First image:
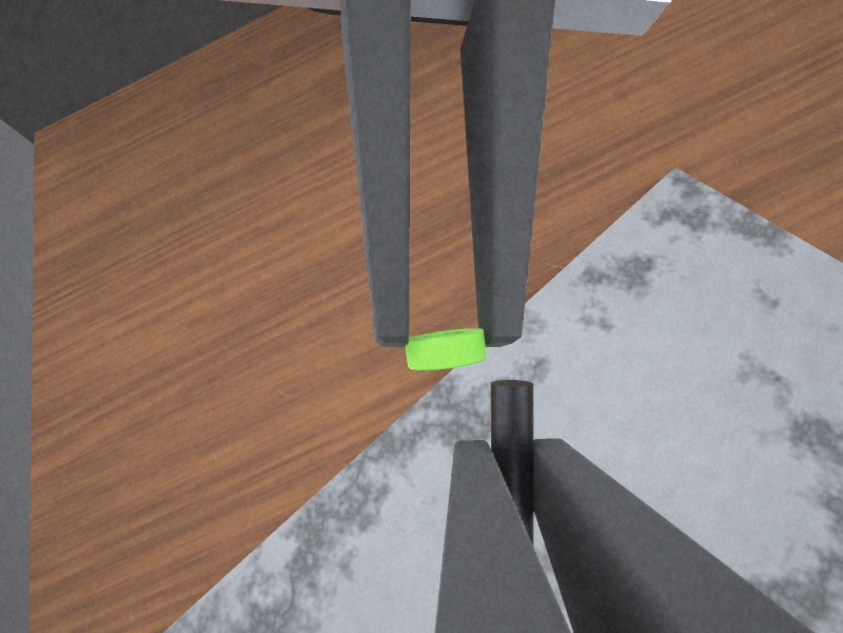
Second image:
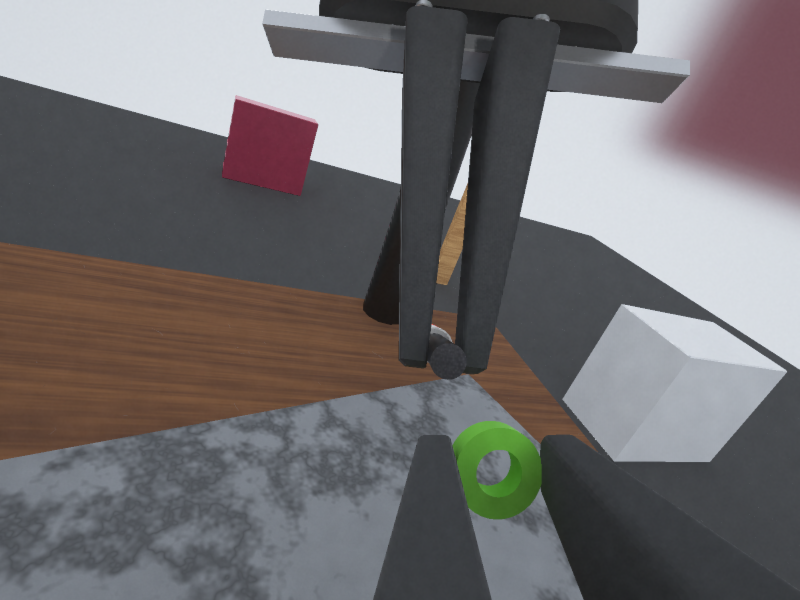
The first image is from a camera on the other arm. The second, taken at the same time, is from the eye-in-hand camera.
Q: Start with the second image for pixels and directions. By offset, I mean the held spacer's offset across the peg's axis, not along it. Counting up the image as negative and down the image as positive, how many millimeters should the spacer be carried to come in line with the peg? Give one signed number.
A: -24 mm

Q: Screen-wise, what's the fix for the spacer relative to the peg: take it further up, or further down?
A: Take it further up on the screen.

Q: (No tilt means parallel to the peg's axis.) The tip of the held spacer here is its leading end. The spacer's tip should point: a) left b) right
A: b

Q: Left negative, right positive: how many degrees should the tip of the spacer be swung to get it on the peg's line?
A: 7.2°

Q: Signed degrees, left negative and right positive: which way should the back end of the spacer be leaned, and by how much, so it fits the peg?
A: -7.2°

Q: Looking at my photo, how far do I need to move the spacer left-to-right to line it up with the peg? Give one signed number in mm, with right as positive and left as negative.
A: -9 mm

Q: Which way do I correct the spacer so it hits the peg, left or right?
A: left

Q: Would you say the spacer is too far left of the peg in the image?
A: No
